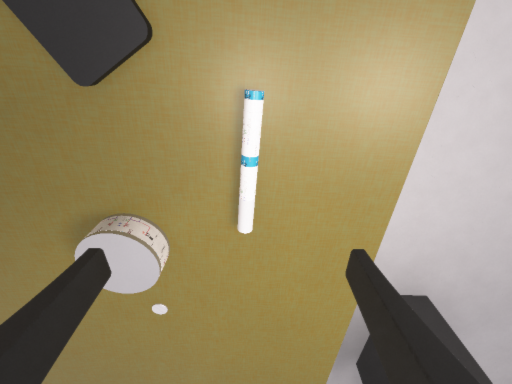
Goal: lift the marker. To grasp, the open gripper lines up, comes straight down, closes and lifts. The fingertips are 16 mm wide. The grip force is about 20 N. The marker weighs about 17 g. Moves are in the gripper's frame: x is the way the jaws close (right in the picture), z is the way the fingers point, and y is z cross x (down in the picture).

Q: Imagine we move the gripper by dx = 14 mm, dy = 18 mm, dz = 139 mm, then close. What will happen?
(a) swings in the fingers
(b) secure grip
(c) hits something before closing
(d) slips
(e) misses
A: b

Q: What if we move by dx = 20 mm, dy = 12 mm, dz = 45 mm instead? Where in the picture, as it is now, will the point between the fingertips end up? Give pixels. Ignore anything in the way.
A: (269, 222)

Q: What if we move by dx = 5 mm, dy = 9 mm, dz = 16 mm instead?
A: (243, 251)

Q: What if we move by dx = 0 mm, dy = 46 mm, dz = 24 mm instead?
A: (235, 289)
